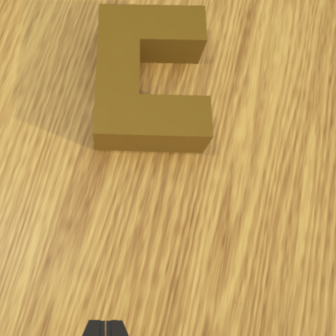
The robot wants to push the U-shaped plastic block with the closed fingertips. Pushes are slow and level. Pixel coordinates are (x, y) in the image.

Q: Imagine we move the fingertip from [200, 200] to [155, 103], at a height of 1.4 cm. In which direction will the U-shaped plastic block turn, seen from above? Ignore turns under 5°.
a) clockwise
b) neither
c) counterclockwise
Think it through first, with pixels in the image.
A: In the image, it goes mostly up.
The center of mass is at [142, 77].
The push's line passes through the center of mass.
Pushing up, through the center of mass, slides it with almost no turn.
Answer: b
